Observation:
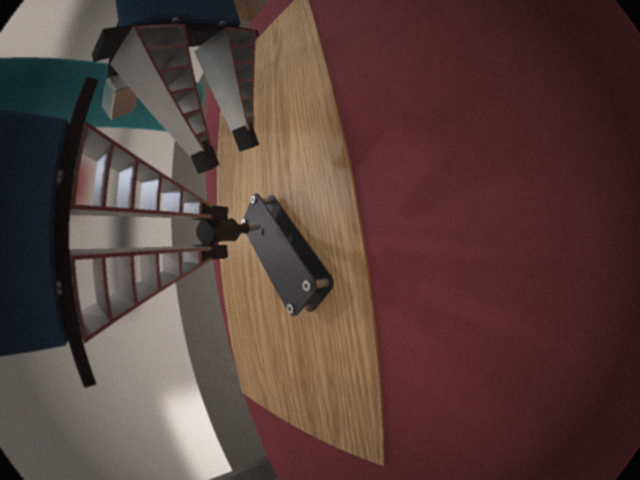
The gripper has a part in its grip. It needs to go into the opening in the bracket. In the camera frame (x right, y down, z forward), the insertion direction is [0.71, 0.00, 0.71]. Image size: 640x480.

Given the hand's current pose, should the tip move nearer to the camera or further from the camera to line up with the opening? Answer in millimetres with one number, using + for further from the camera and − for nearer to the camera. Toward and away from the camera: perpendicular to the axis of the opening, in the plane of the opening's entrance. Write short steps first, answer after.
Tip at [258, 226], opening at [263, 232]
Gap along the axis ≈ 8.8 mm
Pushed straight in, it lands at [269, 227]
Its miss has a component of 5.7 px nearer to the camera
Scale that way ≈ 0.75 px/mm
Offset = 5.7 / 0.75 = 7.6 mm
Answer: 7.6
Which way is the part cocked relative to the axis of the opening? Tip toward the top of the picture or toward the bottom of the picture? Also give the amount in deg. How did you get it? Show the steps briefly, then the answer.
Tip at [258, 226]
30 mm back along its center line: [229, 230]
If it were straight, that would be at [216, 224]
The difference has a component of 4.8 px toward the bottom of the picture
At about 1.73 px/mm, that's 4.8 / 1.73 = 2.8 mm
Its back end leans asin(2.8 / 30) = 5° that way, so its tip points toward the top of the picture
Answer: up, 5 deg
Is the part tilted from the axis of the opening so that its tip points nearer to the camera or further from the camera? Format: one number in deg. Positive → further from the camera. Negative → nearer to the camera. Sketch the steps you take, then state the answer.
If it were straight, the part would be seen about 60° from end-on
It's seen about 34° from end-on
Its back end leans 60 - 34 = 26° nearer to the camera, so its tip points further from the camera
Answer: 26
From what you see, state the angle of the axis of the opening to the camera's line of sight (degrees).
59 deg
